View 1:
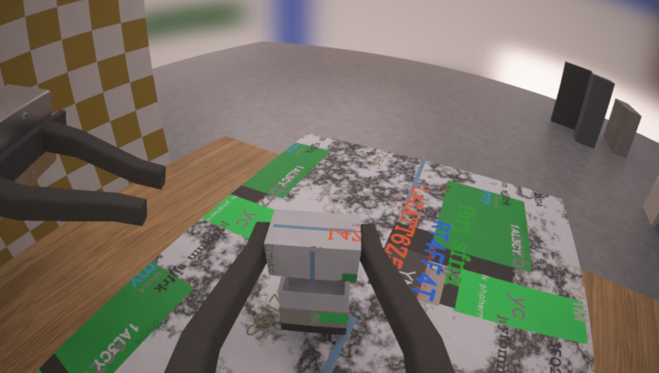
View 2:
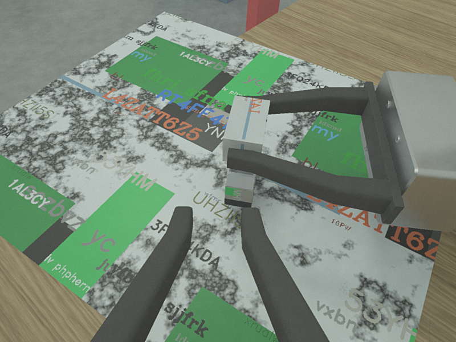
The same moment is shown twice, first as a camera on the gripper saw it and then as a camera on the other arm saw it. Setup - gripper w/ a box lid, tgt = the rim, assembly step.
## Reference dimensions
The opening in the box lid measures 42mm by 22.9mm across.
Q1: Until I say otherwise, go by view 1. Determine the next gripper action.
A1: It's lined up and straight, so slide it straight on.

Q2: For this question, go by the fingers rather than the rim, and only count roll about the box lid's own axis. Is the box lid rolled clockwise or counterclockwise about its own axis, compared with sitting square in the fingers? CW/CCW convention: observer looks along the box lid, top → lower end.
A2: clockwise
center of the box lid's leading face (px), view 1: (314, 260)
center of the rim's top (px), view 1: (315, 280)
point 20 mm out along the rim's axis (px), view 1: (315, 257)
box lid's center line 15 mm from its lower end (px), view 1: (314, 241)
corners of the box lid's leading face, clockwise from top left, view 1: (278, 240), (356, 246), (356, 282), (268, 275)
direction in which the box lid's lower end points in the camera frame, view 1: [-0.02, 0.83, 0.56]
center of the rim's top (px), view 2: (244, 156)
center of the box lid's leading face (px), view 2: (245, 141)
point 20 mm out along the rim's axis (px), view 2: (246, 138)
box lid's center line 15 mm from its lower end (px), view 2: (246, 127)
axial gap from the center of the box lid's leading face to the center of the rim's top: 16.8 mm
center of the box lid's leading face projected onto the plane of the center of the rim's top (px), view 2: (244, 156)
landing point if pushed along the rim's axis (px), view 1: (314, 280)
